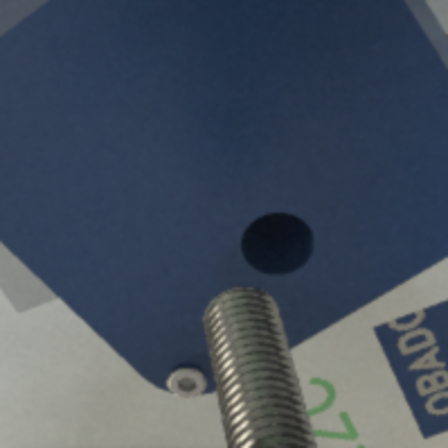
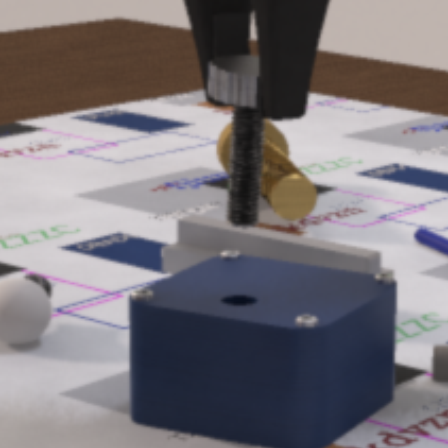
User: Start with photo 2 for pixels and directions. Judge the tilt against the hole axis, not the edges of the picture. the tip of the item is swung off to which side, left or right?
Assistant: left
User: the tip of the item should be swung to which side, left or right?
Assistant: right
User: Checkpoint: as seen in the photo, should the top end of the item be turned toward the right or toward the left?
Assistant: left
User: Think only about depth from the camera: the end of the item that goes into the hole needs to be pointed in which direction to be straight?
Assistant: Toward the camera
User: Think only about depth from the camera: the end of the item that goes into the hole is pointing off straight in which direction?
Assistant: Away from the camera
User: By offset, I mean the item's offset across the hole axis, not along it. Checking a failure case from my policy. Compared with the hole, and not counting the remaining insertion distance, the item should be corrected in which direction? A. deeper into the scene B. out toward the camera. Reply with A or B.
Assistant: B
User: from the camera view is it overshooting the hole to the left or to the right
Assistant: to the right
